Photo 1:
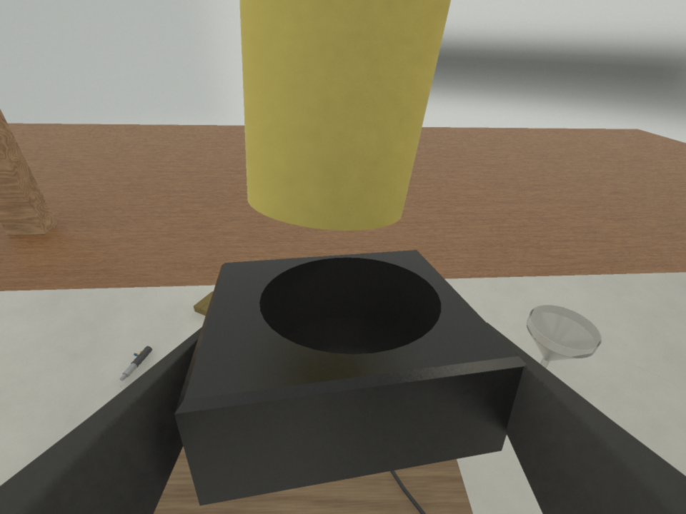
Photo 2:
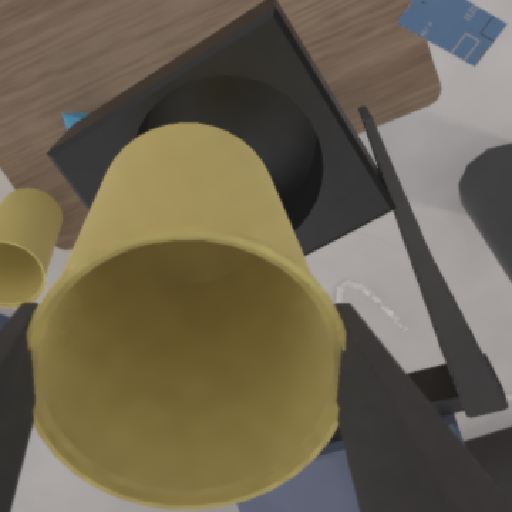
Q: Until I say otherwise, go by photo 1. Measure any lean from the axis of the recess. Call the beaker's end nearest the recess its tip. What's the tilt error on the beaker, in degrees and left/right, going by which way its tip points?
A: 6° left
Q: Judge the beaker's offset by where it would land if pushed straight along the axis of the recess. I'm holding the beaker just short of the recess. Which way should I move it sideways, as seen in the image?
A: Right.
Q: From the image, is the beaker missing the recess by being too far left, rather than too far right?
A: Yes
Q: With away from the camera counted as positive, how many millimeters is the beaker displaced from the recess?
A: 3.8 mm
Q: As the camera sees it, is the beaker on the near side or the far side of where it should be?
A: the far side
